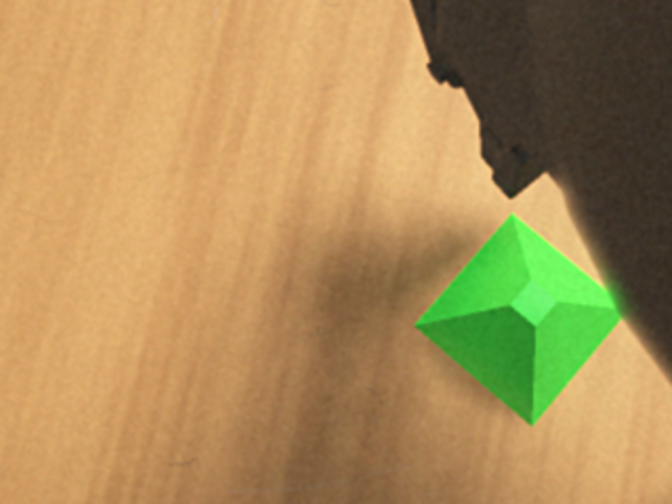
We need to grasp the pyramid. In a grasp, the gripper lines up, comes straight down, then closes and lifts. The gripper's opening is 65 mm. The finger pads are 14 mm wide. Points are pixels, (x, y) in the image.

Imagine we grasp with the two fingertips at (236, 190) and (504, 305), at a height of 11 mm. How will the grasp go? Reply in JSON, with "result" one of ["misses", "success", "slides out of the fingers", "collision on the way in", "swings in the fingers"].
{"result": "collision on the way in"}
